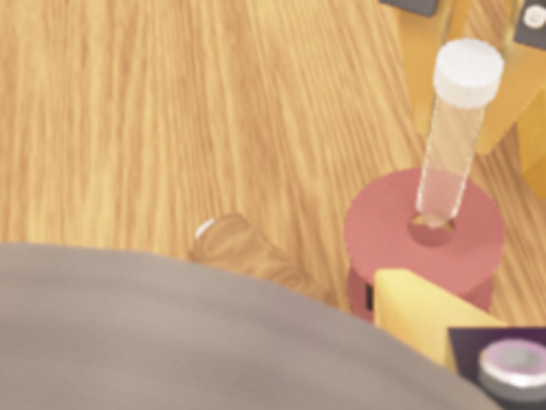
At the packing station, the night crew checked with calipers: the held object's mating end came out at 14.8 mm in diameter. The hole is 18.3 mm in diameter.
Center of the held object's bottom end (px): (433, 224)
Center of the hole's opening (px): (431, 227)
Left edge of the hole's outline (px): (407, 225)
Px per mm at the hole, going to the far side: 2.1
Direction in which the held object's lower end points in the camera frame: [-0.02, 0.54, 0.84]
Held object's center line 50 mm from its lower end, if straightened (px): (442, 134)
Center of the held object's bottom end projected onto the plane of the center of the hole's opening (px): (432, 226)
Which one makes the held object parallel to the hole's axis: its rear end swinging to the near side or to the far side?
Far side
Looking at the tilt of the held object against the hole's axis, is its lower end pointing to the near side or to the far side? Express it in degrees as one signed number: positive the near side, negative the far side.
-5
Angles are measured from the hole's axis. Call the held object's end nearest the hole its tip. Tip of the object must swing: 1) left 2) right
2
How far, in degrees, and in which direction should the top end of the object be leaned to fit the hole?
4° to the left
